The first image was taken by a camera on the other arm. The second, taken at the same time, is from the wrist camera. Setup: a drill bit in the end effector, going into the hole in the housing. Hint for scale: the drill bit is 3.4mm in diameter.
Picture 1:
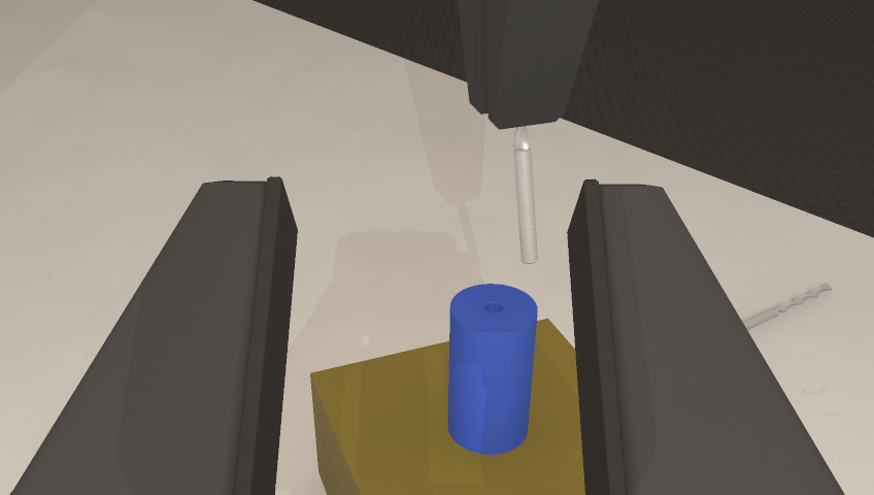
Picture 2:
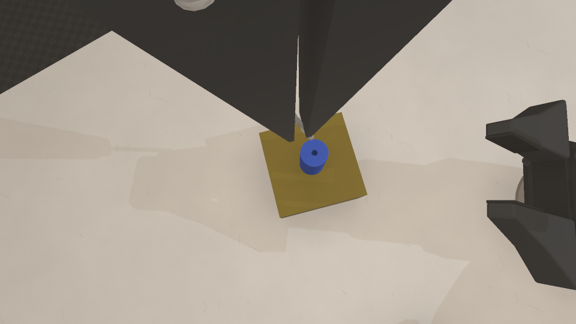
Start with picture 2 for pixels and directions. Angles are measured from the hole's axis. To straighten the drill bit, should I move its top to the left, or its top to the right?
Top to the right

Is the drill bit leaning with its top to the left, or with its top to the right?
Top to the left

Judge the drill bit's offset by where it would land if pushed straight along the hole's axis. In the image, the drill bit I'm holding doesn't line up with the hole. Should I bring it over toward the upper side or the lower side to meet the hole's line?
lower

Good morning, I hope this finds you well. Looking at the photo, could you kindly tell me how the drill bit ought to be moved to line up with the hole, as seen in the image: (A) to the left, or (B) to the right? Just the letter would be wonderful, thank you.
B

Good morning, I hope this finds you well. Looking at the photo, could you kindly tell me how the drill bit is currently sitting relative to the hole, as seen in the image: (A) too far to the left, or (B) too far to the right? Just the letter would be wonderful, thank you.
A

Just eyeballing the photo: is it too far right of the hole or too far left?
It's too far left.

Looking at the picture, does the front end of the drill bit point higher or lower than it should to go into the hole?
higher

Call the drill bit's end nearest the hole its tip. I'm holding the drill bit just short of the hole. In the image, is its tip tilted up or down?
Up
